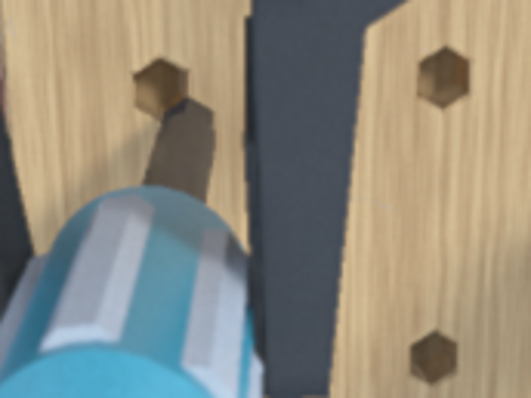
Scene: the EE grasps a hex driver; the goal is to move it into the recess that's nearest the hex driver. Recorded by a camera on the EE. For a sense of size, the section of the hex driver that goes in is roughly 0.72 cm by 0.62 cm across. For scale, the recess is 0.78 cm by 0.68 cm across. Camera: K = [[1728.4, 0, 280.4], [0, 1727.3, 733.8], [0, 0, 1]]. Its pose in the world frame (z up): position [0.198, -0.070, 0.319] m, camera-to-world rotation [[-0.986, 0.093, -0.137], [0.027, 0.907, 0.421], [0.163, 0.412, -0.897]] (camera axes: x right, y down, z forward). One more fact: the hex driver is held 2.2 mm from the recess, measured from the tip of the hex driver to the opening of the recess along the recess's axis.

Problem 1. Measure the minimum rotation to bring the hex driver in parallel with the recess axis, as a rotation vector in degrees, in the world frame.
[0, -10, 1]
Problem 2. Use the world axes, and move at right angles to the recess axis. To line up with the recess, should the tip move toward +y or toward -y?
-y
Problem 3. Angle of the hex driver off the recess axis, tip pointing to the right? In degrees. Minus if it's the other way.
10
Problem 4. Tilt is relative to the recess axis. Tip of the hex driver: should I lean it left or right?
Left.
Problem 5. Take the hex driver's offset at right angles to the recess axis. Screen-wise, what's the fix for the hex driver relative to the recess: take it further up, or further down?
Take it further up on the screen.
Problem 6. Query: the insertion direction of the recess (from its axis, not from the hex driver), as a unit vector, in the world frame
[0.00, -0.11, -0.99]
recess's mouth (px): (161, 90)
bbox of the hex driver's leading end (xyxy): [168, 101, 212, 149]
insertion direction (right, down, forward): [-0.17, -0.51, 0.84]
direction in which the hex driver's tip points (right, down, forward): [0.01, -0.52, 0.85]
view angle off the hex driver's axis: 12°
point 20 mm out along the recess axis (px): (180, 125)
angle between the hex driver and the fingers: 55°
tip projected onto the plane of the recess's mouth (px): (188, 122)
